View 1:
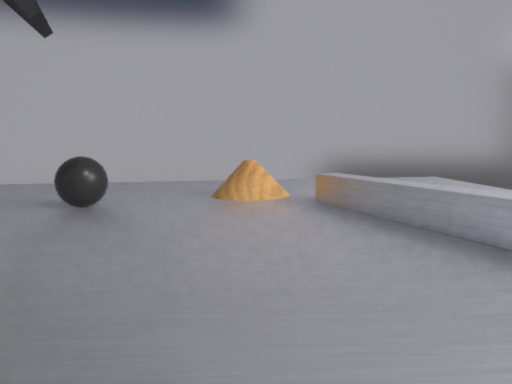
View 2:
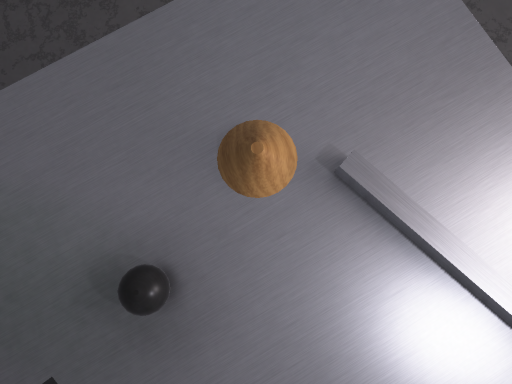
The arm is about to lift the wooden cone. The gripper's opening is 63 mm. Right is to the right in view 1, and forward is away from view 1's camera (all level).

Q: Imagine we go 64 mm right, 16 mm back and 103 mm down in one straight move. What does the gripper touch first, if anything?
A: Nothing
